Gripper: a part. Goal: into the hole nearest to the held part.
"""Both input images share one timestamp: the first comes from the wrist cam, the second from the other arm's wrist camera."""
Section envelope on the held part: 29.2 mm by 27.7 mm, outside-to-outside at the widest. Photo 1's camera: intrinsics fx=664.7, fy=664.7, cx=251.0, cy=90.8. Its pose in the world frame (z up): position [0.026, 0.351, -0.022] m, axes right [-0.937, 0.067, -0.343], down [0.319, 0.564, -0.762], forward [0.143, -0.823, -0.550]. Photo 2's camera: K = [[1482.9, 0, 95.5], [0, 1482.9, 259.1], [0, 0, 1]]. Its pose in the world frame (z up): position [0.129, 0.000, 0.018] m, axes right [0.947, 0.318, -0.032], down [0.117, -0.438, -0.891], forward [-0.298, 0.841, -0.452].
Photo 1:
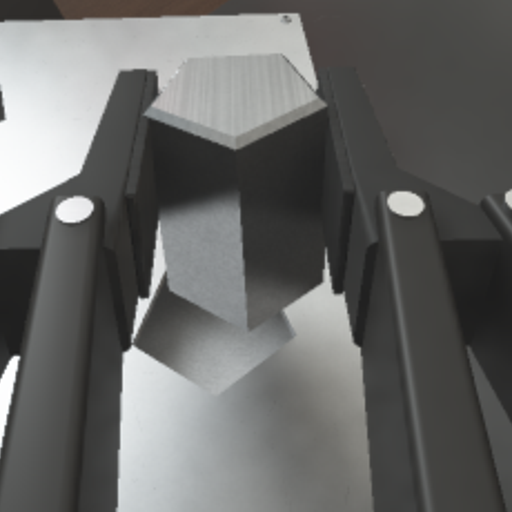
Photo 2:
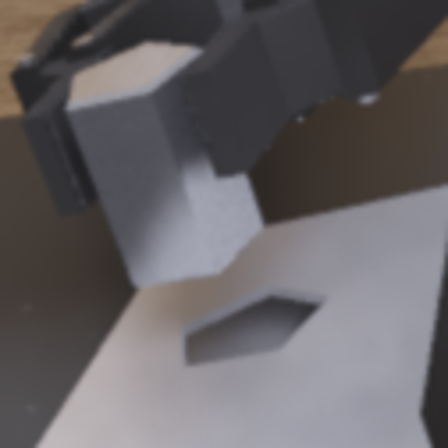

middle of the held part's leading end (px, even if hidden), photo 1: [246, 271]
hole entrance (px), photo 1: [214, 317]
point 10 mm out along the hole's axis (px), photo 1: [212, 286]
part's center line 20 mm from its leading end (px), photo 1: [241, 192]
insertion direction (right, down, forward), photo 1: [0.00, 0.83, 0.56]
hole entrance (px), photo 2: [247, 324]
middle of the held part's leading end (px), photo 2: [193, 253]
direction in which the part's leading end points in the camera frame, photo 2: [0.34, 0.86, 0.39]
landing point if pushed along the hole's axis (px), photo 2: [220, 324]
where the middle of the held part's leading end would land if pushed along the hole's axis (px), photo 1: [246, 326]
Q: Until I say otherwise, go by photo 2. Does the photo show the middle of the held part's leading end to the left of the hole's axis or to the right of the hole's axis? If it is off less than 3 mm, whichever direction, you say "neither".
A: left
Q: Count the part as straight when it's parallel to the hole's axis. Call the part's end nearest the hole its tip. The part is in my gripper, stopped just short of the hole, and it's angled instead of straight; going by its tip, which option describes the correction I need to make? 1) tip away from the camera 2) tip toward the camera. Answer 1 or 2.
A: 2
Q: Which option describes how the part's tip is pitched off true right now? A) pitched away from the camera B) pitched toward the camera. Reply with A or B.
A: A
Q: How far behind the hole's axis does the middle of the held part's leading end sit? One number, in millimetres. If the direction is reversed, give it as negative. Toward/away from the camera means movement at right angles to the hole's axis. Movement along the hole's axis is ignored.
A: 5.0
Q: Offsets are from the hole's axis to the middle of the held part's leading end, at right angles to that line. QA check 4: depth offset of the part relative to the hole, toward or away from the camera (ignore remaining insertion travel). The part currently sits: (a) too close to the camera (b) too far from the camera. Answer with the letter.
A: b
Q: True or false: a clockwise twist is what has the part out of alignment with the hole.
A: True
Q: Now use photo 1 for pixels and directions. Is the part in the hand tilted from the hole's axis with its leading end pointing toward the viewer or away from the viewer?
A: toward
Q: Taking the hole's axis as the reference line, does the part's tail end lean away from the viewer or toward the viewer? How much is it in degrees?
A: away, 3.4 degrees
